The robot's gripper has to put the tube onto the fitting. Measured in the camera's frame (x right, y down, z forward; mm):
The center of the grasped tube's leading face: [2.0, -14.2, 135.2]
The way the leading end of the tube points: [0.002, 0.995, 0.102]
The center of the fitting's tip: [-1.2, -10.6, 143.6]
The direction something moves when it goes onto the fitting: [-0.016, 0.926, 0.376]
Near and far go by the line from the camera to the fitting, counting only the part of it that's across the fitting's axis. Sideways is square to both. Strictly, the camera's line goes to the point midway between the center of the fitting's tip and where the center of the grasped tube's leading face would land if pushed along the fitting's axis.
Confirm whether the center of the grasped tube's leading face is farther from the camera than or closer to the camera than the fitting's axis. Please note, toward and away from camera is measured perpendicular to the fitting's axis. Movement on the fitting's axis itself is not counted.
closer

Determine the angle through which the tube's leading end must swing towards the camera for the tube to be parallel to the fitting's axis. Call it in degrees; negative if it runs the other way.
-16.2

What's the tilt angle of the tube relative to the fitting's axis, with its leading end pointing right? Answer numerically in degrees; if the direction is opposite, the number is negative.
+1.1

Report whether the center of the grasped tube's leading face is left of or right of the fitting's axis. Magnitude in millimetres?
3.2 mm right
